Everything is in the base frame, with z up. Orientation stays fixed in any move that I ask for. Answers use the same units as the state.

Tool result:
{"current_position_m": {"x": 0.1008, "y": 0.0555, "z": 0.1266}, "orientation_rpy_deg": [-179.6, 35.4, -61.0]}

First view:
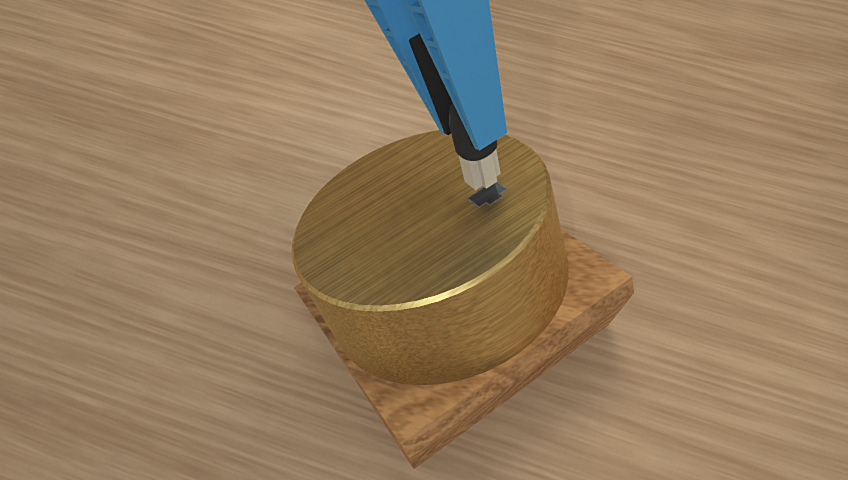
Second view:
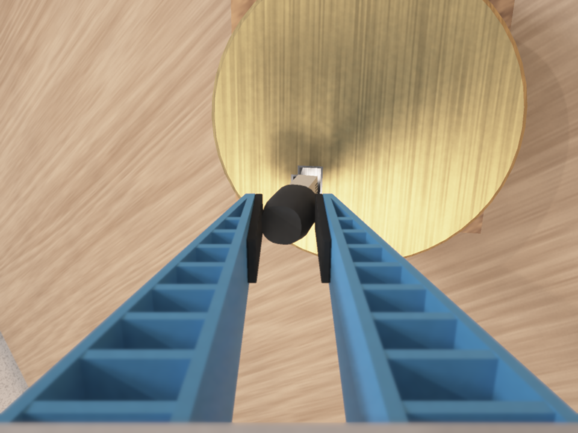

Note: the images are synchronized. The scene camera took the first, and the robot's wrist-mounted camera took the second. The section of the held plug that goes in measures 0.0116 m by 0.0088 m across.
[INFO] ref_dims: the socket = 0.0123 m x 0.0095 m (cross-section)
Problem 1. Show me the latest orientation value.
[-179.6, 35.4, -61.0]
